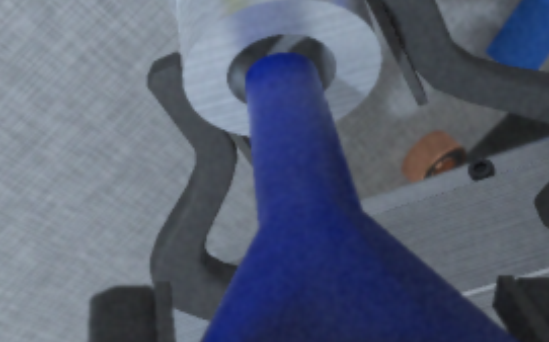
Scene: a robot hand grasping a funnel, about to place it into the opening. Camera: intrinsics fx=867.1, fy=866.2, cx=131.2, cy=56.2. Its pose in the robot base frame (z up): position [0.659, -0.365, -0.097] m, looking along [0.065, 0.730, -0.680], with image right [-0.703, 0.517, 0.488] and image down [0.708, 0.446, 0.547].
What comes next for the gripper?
It's lined up and straight, so slide it straight in.
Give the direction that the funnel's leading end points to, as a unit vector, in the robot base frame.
[-0.43, 0.20, -0.88]
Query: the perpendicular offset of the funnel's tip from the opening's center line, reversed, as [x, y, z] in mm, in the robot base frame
[-0.4, -0.6, 0.1]
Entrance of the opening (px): (281, 73)
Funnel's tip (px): (281, 78)
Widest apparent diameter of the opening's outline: 110 px
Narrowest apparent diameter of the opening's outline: 75 px
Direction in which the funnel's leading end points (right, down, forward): [-0.02, -0.70, 0.72]
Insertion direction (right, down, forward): [-0.02, -0.70, 0.72]
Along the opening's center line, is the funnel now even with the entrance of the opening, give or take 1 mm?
Yes
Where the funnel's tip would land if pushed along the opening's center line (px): (280, 77)
